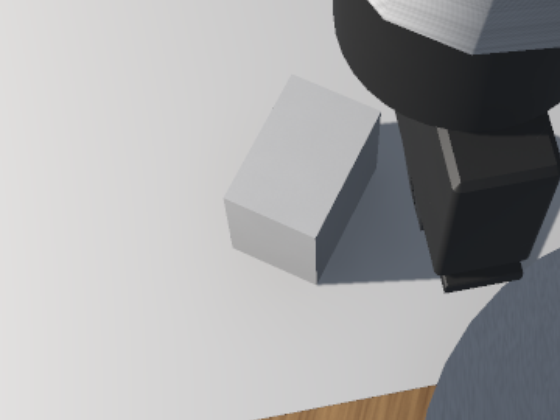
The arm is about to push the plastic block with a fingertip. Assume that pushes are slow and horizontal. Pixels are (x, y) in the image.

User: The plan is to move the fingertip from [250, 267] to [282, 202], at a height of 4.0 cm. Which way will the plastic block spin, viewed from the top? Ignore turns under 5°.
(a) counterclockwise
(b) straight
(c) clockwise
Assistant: b
